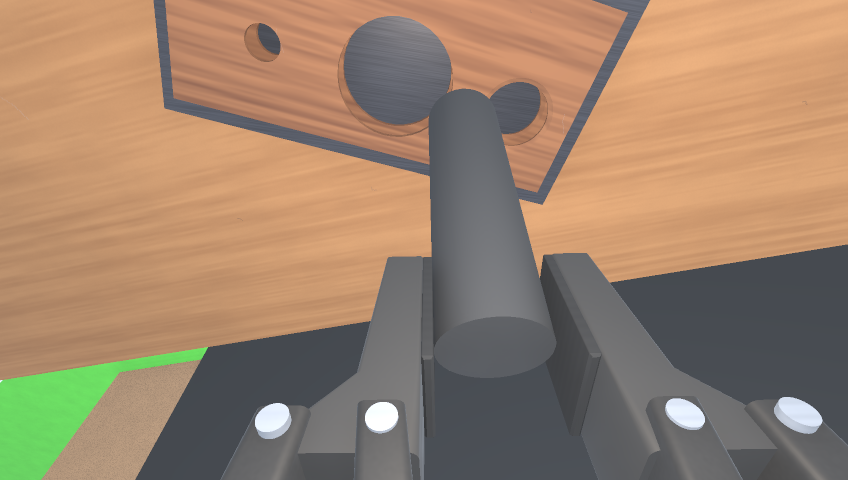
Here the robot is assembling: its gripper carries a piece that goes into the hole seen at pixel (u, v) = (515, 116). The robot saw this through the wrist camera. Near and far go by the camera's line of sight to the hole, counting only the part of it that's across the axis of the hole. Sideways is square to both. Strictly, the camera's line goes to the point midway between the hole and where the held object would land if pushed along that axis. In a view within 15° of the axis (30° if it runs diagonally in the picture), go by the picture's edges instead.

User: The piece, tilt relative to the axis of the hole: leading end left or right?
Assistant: right
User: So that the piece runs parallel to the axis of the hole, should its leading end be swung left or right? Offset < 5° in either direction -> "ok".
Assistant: ok
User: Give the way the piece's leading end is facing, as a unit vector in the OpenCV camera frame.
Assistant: [0.00, -0.71, 0.70]
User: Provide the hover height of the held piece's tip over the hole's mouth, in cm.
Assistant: 2.6 cm
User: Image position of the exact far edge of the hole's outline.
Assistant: (525, 143)
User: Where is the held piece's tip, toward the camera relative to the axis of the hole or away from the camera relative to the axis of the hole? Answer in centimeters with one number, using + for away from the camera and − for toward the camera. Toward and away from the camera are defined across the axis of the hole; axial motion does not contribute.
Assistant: -1.8
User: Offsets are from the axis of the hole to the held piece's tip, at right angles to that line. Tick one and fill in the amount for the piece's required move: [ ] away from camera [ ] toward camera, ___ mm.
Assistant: Away from camera, 18 mm
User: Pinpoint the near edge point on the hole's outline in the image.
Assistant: (505, 86)
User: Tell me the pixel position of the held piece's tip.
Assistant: (462, 121)
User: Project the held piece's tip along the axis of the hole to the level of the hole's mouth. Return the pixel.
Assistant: (457, 101)
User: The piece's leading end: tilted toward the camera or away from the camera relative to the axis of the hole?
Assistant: toward
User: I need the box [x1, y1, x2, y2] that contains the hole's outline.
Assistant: [483, 82, 548, 146]
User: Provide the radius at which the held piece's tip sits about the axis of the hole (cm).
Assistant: 2.7 cm
